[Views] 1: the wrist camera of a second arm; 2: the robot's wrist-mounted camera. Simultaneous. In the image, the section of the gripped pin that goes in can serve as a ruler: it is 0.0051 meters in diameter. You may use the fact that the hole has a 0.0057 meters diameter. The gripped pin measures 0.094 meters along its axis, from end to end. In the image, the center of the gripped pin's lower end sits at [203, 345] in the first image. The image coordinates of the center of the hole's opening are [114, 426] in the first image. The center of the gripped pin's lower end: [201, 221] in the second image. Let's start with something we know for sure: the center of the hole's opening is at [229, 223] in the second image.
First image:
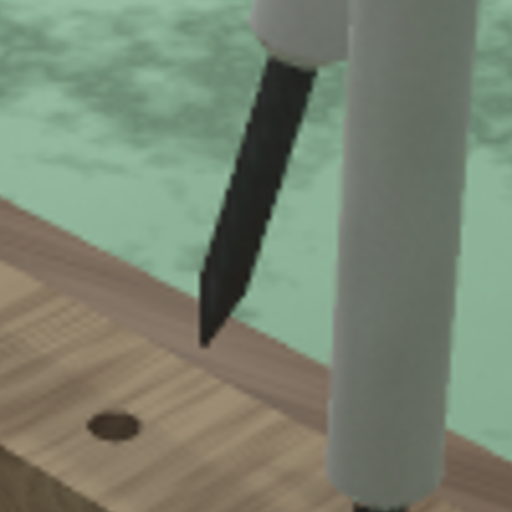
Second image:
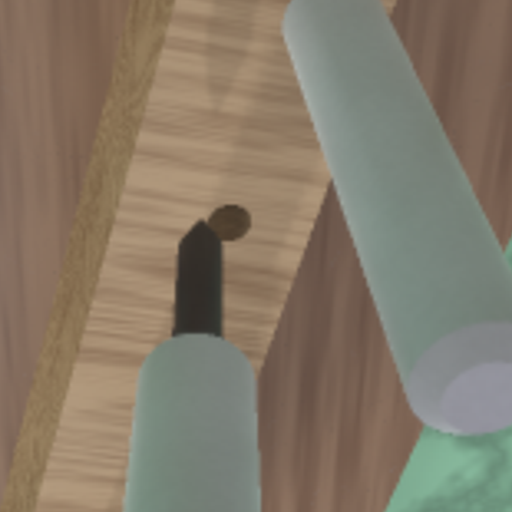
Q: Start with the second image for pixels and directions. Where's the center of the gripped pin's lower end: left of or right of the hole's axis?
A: Left
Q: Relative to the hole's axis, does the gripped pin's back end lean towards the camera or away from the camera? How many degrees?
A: Towards, 13 degrees
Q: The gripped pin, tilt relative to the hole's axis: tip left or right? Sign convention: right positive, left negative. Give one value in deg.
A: 5
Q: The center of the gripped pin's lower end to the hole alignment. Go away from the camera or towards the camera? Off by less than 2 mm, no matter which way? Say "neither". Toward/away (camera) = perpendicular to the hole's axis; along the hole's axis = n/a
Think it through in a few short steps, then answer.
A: The second image: tip at [201, 221], hole at [229, 223]
The first image: tip at [203, 345], hole at [114, 426]
Let g be the gap along the axis, d the offset away from the second image's camera, and s the offset to the right in the second image
s ≈ -3.3 mm
In the second image it looks -0.9 mm out along the axis: 0.6 g + 0.8 d + 0.01 s = -0.9
In the first image it looks 9.1 mm across the axis (right is positive): -0.94 d - 0.35 s = 9.1
Solving: g = 9.8 mm, d = -8.5 mm
Answer: Away
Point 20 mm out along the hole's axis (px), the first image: [115, 262]
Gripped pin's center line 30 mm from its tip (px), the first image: [283, 93]
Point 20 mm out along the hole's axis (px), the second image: [252, 325]
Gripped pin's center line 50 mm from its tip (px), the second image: [193, 469]
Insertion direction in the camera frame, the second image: [-0.12, -0.55, 0.83]
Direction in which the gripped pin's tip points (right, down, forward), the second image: [0.00, -0.37, 0.93]
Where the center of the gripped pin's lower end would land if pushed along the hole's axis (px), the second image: [192, 173]
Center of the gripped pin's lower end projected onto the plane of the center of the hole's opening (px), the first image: [201, 426]
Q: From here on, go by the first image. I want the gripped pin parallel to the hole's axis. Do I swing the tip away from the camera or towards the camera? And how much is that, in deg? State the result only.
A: Away, 1 degree
